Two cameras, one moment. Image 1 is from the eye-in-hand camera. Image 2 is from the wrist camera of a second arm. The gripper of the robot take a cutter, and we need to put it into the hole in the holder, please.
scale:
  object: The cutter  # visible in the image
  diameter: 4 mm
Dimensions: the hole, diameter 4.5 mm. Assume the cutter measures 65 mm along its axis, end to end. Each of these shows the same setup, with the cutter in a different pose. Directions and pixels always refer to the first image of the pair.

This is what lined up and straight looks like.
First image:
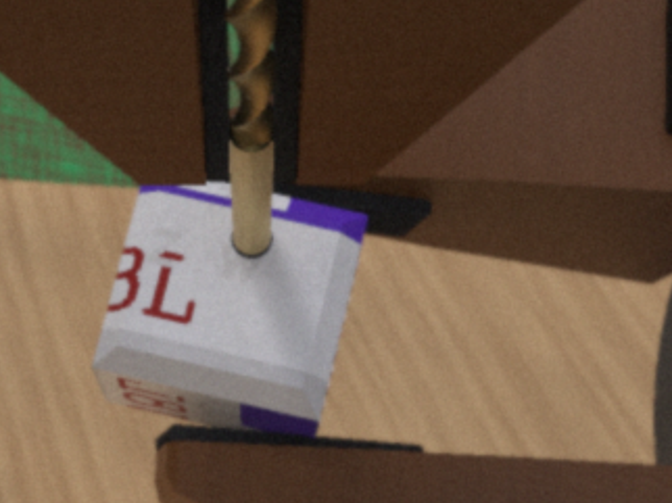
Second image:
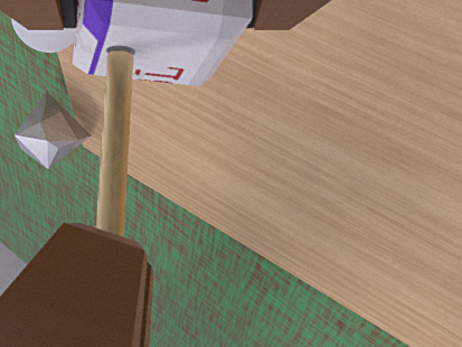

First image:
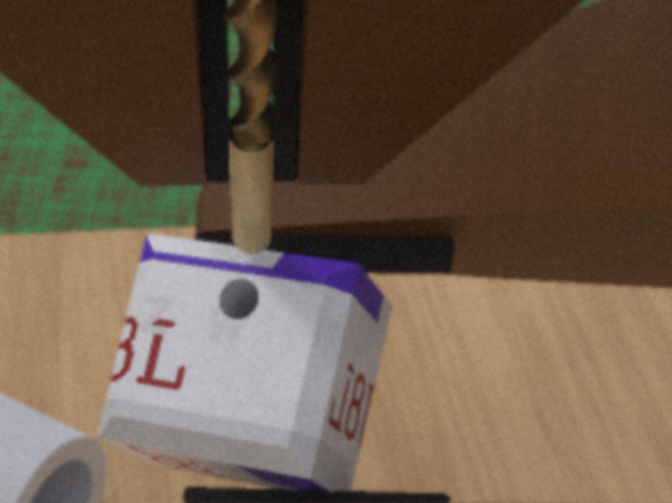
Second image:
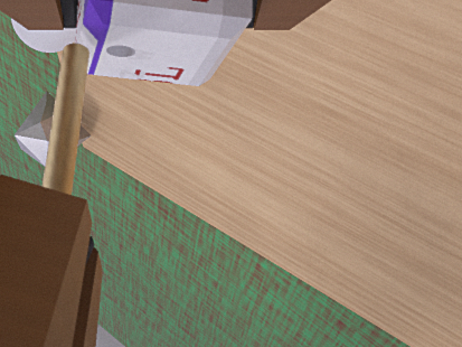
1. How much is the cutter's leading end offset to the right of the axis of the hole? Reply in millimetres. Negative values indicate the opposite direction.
+2
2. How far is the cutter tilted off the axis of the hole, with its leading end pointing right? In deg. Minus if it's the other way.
-17
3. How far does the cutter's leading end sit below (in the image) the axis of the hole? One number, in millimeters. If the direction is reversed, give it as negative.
-6
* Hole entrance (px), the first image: (238, 298)

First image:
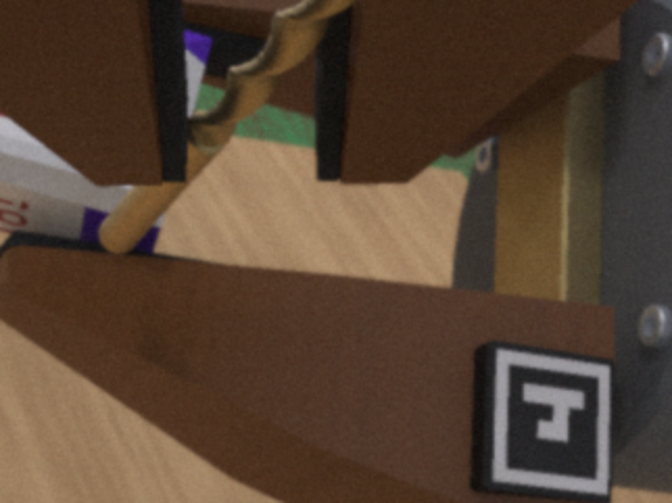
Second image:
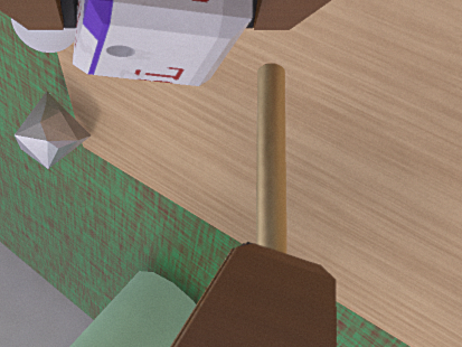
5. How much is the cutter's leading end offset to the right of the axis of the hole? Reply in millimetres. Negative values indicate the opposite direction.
+5
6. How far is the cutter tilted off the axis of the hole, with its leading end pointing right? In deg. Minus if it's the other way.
-11
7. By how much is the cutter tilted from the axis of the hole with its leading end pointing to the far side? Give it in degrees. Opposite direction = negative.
-2
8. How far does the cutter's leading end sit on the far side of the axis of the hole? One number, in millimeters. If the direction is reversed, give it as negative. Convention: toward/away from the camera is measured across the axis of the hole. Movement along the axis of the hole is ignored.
-22
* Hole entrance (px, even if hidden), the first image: (101, 49)

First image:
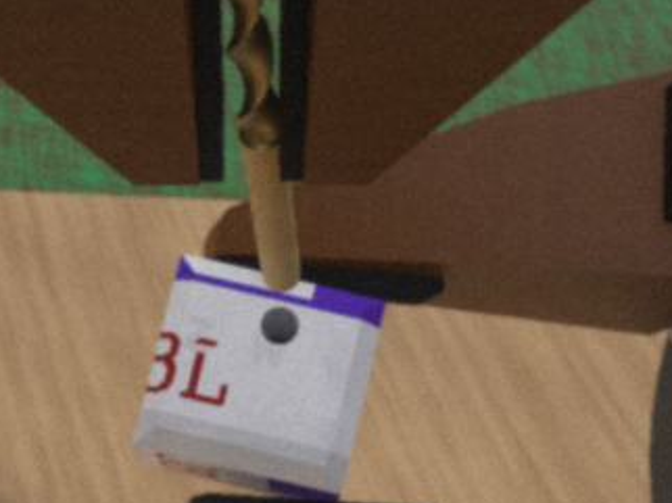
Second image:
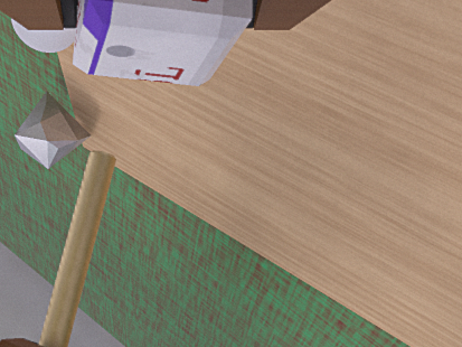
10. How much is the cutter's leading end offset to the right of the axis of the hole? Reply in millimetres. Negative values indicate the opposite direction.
0
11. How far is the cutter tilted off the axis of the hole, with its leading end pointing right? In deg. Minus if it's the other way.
+4
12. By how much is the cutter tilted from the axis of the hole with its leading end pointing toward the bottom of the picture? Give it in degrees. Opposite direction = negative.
+12
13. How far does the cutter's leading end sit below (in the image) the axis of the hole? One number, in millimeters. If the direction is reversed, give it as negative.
-2
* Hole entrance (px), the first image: (279, 325)
